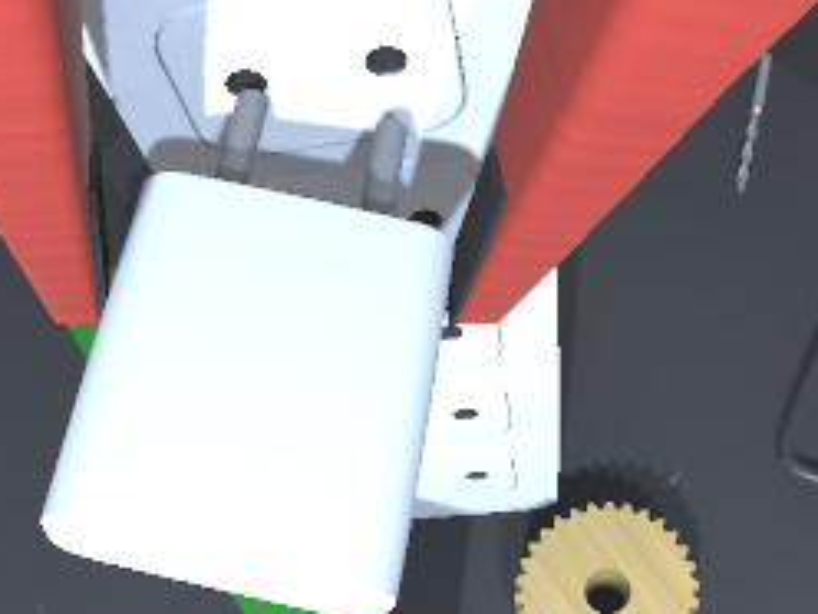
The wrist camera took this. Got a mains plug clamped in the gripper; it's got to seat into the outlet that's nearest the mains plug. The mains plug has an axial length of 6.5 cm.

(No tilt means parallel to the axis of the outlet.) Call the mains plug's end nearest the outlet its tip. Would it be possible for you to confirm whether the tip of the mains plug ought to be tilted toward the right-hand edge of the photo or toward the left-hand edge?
It ought to be tilted toward the left-hand edge.

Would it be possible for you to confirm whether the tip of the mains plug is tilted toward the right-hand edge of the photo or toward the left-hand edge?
It is tilted toward the right-hand edge.

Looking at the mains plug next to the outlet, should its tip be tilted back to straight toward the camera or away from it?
Its tip should be tilted back away from the camera.

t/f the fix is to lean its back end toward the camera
true

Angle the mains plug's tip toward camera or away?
away

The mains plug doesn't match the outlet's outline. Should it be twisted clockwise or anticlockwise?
anticlockwise

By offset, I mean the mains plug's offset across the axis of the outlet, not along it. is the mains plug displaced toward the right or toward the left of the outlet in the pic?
toward the right

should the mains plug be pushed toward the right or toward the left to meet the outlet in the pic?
toward the left

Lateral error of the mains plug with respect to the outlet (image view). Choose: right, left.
Right

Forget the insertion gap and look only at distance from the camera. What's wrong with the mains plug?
Too far from the camera.
